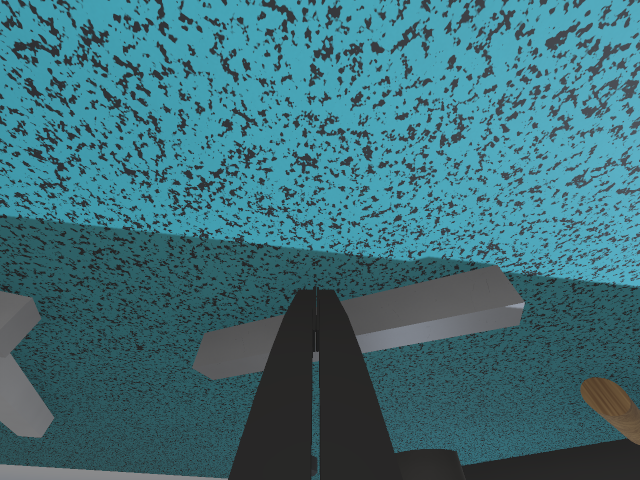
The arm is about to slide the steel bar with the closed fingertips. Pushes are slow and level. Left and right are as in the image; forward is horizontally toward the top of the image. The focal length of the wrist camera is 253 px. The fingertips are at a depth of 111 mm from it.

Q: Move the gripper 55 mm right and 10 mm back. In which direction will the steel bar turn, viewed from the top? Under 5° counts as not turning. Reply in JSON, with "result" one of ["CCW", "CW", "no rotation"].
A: {"result": "CW"}

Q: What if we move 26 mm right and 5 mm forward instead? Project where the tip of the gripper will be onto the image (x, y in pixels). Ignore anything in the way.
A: (377, 291)

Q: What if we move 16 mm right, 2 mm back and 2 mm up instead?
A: (352, 305)

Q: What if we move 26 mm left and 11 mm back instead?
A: (259, 313)
